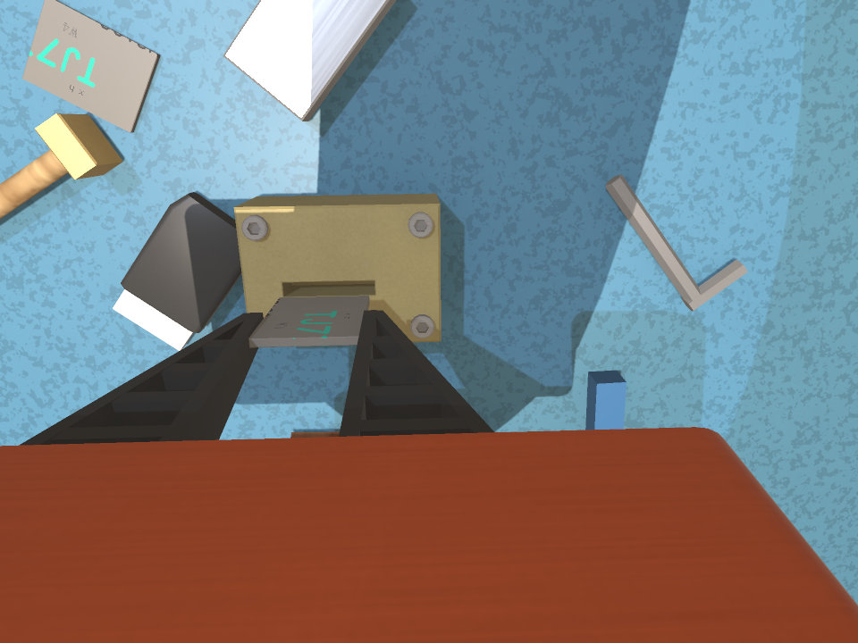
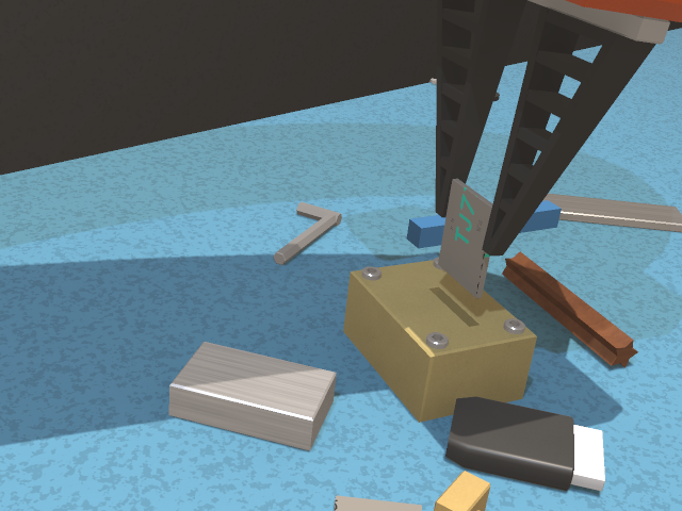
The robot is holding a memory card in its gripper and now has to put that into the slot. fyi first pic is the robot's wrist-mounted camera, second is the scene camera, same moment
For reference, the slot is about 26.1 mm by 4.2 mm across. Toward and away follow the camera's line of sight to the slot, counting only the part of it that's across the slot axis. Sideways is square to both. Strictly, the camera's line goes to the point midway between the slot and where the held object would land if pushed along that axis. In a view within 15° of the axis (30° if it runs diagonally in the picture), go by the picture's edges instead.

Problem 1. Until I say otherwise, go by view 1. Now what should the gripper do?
It's lined up and straight, so guide it straight in.
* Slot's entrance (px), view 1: [328, 289]
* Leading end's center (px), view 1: [324, 300]
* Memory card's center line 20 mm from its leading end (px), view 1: [313, 324]
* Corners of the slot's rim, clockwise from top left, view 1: [282, 282], [374, 281], [375, 295], [283, 297]
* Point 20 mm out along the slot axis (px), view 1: [318, 310]
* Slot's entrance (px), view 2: [453, 305]
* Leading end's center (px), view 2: [459, 281]
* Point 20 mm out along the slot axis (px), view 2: [463, 252]
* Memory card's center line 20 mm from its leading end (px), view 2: [468, 227]
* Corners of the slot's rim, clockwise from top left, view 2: [428, 287], [439, 286], [480, 324], [469, 326]
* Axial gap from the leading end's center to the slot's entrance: 9 mm
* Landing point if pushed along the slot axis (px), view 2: [454, 305]
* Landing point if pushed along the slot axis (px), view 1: [329, 290]
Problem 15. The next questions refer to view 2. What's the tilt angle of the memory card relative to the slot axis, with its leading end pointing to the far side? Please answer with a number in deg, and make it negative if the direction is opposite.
0
